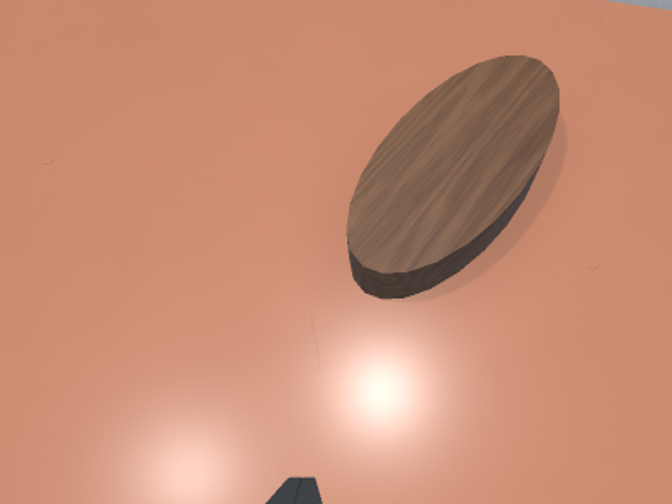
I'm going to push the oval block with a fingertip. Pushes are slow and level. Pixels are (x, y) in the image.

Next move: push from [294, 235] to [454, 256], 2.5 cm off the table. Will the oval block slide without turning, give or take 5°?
No.
